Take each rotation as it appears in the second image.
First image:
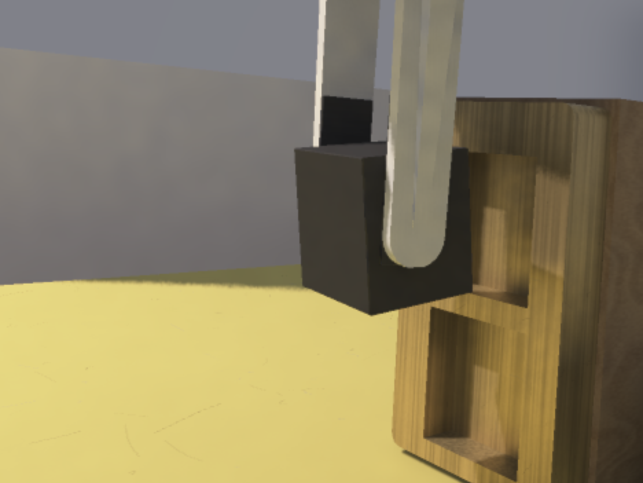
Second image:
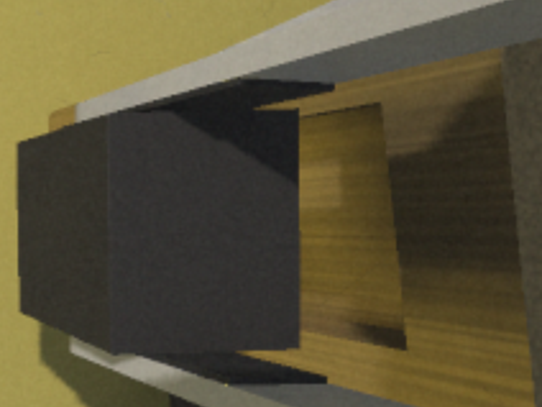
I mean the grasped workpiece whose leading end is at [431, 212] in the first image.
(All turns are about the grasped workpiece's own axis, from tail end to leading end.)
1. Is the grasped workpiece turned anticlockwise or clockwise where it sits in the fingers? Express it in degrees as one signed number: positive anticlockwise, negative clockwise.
-1
